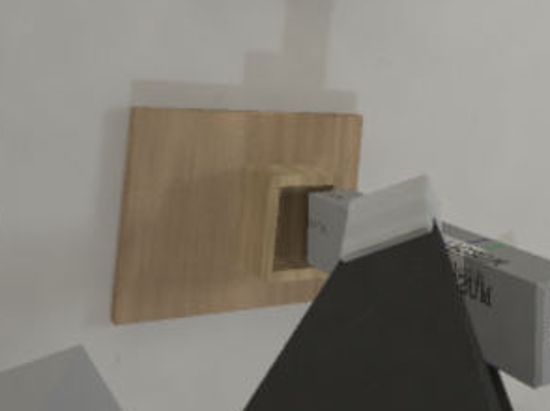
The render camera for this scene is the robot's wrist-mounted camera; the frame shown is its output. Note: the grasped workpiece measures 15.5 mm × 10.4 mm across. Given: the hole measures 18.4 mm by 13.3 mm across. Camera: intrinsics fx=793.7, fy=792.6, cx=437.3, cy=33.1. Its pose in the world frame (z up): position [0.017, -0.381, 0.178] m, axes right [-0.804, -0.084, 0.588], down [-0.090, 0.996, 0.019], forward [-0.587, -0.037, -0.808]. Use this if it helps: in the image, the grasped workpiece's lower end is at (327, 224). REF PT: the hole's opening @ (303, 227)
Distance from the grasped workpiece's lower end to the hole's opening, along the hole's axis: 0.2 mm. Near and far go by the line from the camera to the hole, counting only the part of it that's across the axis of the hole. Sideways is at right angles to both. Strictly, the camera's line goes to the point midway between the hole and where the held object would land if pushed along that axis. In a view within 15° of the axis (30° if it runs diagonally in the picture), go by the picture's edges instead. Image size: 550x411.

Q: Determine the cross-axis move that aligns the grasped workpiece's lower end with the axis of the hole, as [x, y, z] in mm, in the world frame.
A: [5.8, 0.3, 0.0]
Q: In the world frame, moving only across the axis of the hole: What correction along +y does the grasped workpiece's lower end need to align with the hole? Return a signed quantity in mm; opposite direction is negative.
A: 0.3
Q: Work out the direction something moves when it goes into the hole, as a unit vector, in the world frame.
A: [0.00, 0.00, -1.00]
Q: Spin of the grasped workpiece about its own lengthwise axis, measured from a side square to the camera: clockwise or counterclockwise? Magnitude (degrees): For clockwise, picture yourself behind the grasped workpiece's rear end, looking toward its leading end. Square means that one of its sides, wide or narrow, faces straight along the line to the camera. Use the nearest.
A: counterclockwise, 28 deg
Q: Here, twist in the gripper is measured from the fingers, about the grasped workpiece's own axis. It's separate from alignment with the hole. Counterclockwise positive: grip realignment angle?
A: +27°
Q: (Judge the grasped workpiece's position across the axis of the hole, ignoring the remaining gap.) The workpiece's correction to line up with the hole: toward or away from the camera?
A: Toward
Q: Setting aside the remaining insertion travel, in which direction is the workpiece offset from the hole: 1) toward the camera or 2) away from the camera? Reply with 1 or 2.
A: 2
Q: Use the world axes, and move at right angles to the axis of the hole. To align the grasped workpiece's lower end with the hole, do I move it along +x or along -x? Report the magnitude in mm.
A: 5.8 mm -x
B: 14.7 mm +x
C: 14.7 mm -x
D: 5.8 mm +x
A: D
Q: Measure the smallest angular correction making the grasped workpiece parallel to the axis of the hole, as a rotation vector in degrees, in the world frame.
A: [0, 0, 0]
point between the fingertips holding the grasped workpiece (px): (419, 257)
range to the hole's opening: 18.3 cm
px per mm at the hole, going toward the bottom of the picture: 4.7
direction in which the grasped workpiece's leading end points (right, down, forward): [-0.59, -0.02, 0.81]
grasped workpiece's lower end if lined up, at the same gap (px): (304, 227)
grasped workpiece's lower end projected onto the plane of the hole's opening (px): (327, 224)
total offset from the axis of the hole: 5.8 mm
